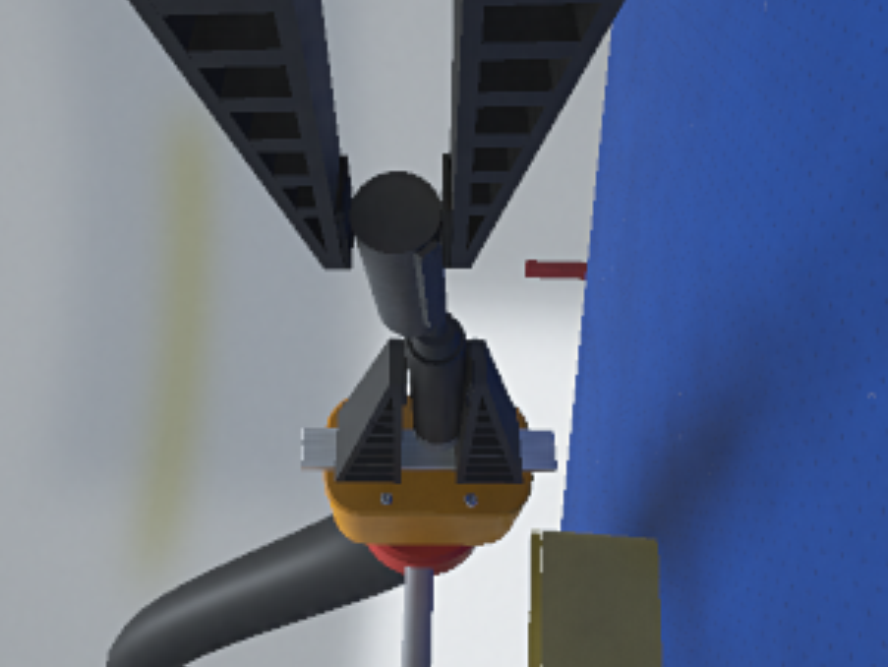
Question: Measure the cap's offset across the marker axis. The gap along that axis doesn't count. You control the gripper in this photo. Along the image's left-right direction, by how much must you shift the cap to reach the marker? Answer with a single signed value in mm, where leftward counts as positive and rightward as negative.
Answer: -6.1 mm
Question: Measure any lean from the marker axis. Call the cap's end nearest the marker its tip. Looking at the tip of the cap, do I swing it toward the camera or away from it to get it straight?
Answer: Toward
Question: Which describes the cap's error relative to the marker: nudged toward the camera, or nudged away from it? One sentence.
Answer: It's nudged away from the camera.
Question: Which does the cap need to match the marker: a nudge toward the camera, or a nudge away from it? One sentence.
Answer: It needs a nudge toward the camera.
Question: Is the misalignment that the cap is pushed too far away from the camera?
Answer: Yes
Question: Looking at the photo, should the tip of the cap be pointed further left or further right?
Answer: It should be pointed further left.
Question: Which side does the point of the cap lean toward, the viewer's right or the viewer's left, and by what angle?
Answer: The viewer's right, 2°
